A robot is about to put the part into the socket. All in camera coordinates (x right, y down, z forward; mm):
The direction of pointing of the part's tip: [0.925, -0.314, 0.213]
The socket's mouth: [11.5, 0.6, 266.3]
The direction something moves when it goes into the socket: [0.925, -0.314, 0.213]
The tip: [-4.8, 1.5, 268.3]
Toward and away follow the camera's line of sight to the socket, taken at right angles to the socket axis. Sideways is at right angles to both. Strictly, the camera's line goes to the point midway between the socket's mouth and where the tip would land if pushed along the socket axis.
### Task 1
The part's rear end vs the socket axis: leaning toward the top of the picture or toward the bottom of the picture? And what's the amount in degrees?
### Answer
0°
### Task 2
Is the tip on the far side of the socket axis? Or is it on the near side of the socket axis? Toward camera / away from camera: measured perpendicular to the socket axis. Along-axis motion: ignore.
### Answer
far side
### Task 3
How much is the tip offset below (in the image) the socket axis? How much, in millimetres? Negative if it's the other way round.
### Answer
-4
